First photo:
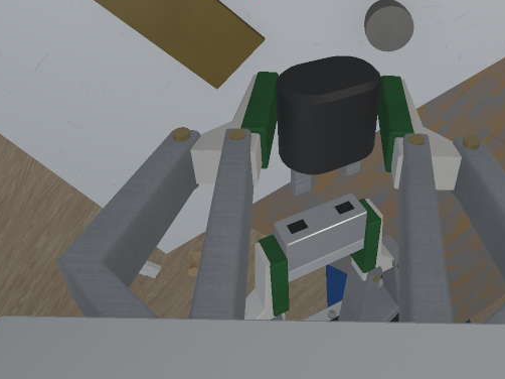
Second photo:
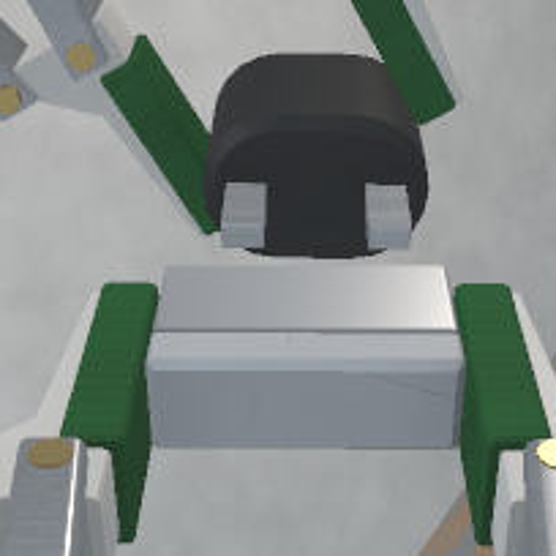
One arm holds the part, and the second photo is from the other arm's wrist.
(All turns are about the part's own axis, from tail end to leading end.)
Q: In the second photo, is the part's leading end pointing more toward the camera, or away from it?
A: toward
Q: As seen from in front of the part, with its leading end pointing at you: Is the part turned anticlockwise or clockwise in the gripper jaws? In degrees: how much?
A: 30° clockwise
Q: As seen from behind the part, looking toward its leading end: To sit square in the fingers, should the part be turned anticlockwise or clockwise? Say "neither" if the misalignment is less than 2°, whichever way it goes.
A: clockwise
